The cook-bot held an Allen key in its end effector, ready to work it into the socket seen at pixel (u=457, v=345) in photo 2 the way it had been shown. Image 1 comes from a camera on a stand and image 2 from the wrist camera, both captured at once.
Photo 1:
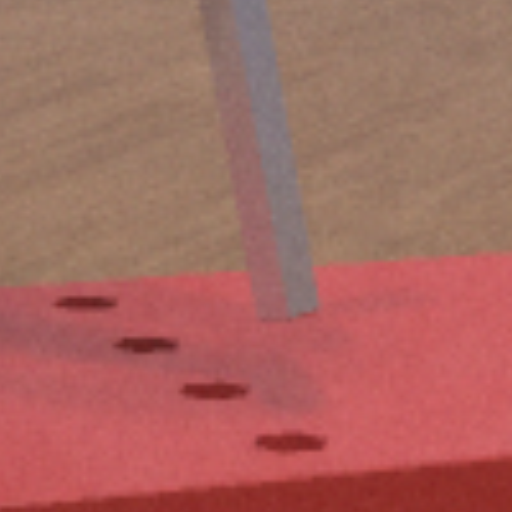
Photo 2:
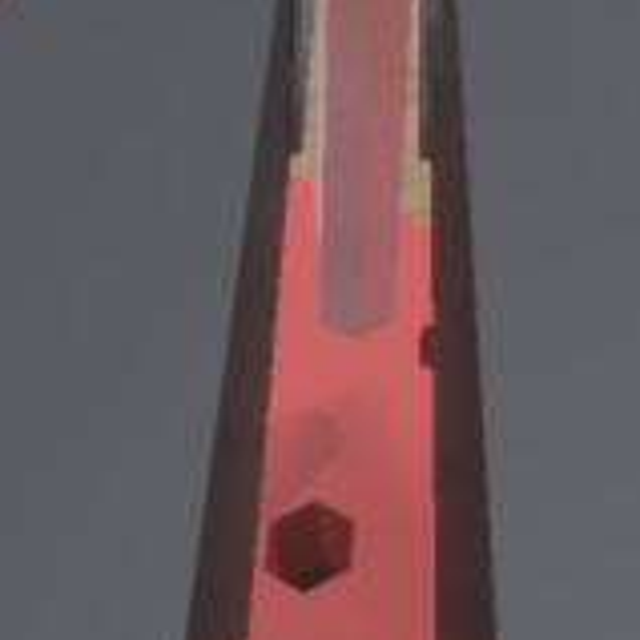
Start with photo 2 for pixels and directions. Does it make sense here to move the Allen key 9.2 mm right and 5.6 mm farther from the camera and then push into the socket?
No. Tilt the Allen key's upper end 8° left and 7° farther from the camera, pivoting on its lower end. Roll it 12° clockwise, as seen from its upper end. Then make that move, and guide it straight in.
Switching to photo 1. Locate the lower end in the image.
[288, 313]
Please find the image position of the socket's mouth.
[290, 442]
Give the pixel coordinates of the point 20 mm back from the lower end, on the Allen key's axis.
[256, 132]
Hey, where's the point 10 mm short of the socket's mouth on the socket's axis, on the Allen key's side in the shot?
[290, 350]
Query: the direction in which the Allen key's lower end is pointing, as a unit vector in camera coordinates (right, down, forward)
[0.13, 0.93, 0.36]
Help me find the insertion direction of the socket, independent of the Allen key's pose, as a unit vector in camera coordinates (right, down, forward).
[-0.03, 0.96, 0.29]
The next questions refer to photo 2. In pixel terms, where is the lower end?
[353, 307]
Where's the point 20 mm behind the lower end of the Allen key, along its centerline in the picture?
[360, 138]
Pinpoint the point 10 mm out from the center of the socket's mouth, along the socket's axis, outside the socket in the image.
[447, 261]
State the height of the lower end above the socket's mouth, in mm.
11.6
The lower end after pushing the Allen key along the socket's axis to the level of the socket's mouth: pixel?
[367, 406]
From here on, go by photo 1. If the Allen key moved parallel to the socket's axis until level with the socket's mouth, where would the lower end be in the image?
[288, 417]
